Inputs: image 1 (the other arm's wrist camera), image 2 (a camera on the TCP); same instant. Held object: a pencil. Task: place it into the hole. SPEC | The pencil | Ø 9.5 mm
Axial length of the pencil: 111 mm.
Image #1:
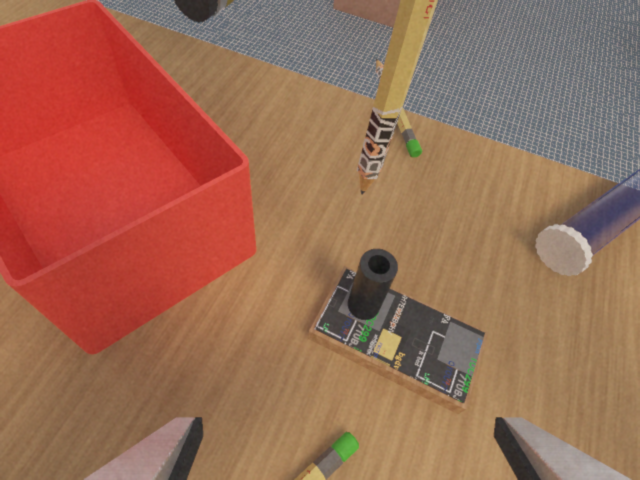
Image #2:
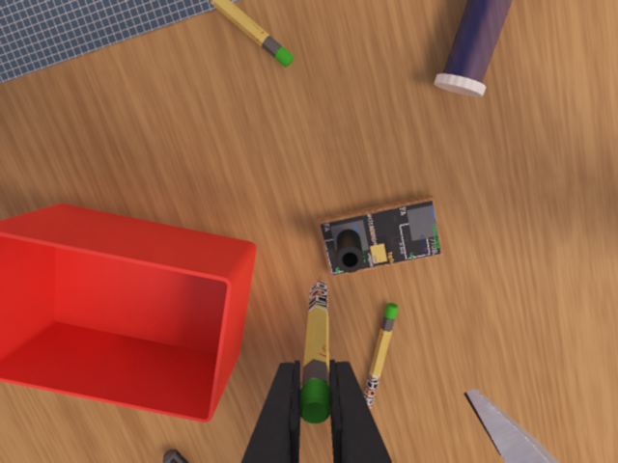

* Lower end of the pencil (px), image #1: (362, 193)
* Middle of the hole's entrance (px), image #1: (379, 264)
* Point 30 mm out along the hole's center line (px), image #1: (392, 228)
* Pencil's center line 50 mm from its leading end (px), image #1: (391, 95)
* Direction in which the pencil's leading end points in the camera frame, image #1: [-0.10, 0.52, 0.85]
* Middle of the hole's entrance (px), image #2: (350, 259)
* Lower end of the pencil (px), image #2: (319, 277)
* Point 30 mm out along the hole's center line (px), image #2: (351, 276)
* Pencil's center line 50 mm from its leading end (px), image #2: (318, 319)
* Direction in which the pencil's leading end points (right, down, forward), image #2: [0.02, -0.26, 0.96]
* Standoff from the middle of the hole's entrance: 36.0 mm
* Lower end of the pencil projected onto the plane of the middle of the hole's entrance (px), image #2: (322, 257)
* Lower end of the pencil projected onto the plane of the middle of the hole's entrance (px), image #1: (350, 241)
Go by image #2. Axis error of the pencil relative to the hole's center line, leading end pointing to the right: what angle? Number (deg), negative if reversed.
-1.8
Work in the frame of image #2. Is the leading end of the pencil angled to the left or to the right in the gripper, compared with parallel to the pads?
Right
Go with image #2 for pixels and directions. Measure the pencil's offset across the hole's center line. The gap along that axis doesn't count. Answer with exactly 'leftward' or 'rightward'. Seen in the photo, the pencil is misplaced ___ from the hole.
leftward
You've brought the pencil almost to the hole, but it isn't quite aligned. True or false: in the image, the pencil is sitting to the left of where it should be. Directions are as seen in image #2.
True
